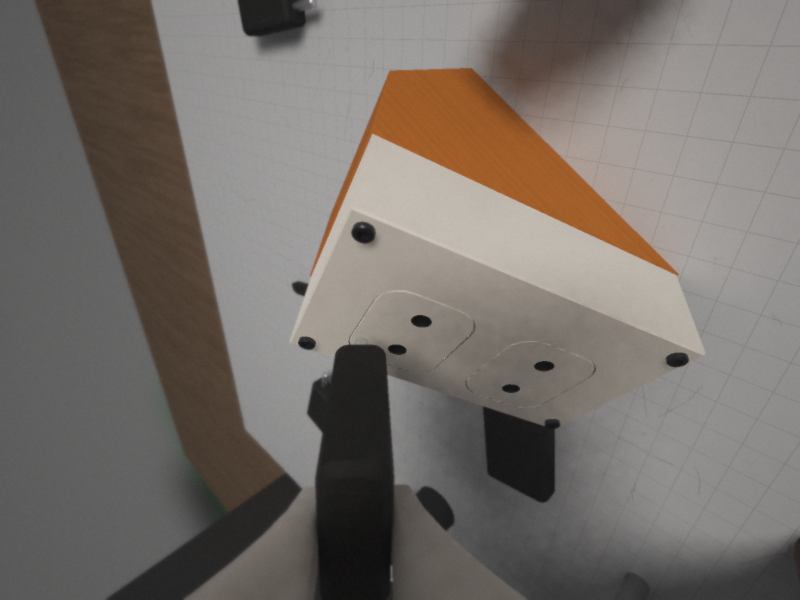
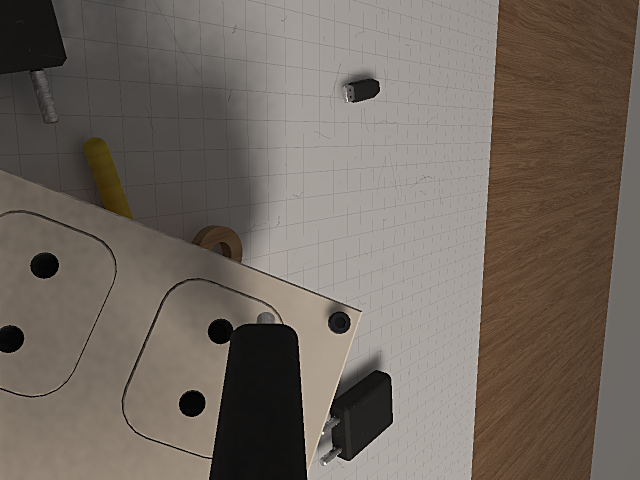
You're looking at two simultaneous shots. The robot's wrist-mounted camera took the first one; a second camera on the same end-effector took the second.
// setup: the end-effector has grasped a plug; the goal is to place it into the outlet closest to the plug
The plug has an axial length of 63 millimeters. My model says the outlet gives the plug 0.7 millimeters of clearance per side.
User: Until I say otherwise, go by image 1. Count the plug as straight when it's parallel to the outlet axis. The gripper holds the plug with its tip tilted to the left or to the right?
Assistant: The tip is tilted to the left.
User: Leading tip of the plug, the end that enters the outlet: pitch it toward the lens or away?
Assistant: Toward the lens
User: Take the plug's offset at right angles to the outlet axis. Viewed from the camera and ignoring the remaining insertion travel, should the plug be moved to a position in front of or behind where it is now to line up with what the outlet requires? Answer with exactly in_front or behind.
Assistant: in_front
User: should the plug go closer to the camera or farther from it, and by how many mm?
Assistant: closer to the camera, 4 mm
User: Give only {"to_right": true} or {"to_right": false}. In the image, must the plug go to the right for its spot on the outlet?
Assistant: {"to_right": true}
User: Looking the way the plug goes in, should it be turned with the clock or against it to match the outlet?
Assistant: With it
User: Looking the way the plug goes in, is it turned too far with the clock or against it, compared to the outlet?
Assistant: Against it
